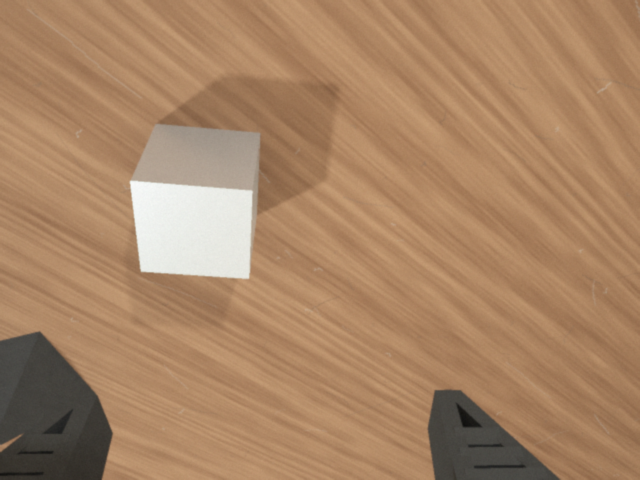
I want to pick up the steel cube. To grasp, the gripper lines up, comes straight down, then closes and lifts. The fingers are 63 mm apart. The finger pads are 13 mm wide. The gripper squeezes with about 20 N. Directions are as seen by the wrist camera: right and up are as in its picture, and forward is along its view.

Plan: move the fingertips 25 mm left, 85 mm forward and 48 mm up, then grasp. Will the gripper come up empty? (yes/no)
no

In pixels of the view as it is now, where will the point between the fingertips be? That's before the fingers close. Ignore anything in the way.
[218, 198]
